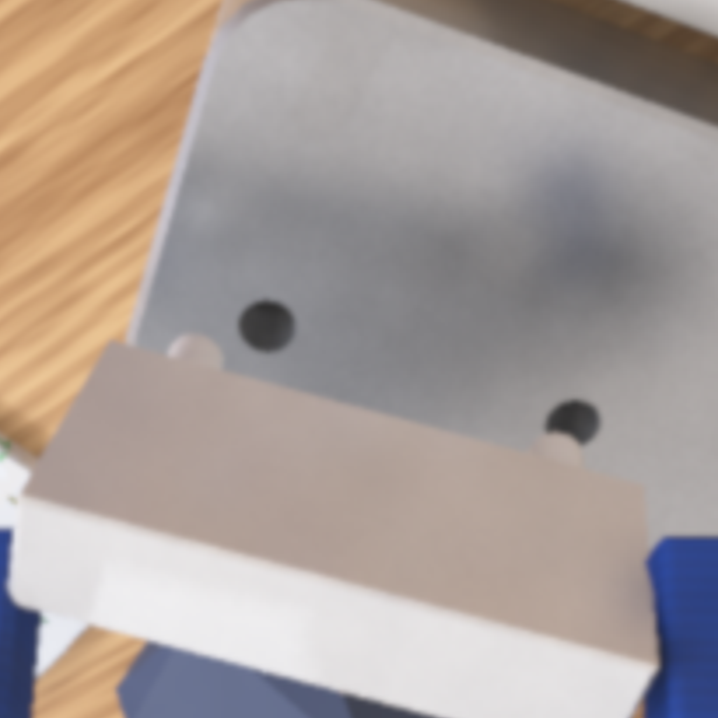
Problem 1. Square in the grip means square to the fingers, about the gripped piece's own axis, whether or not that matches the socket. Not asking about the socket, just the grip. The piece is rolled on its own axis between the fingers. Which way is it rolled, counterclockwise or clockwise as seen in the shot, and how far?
Clockwise, 12°
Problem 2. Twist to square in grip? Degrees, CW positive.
-12°
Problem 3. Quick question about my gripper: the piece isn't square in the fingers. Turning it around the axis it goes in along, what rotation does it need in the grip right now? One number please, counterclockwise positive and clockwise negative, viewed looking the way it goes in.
12°
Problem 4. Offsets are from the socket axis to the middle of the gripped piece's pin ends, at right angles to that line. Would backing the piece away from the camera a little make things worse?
No
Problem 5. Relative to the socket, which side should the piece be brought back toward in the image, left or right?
Right
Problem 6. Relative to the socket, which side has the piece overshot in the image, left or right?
Left
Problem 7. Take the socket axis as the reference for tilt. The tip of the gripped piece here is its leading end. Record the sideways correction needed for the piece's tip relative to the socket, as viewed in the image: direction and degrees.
Left, 7°
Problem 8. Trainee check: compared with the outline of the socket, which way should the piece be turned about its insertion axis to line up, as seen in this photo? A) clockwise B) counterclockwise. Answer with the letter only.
A
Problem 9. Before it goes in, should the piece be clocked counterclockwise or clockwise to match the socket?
clockwise
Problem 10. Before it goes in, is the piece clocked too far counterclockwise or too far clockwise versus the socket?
counterclockwise
